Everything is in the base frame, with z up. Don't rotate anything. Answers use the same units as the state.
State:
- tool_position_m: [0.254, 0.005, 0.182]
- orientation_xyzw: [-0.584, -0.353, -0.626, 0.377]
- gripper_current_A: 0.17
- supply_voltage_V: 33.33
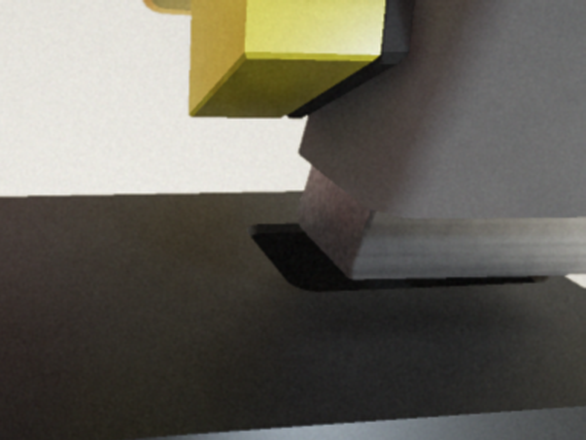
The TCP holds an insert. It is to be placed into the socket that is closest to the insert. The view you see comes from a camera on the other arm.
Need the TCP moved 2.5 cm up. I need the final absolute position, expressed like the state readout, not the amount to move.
[0.254, 0.005, 0.207]
